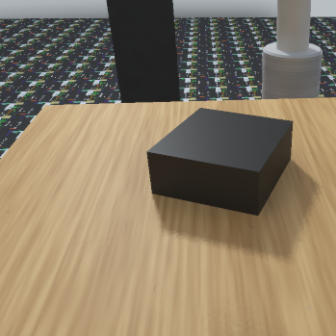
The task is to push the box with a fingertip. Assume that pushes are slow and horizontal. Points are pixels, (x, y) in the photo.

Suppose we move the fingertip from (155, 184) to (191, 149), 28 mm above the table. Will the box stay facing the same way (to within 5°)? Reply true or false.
false
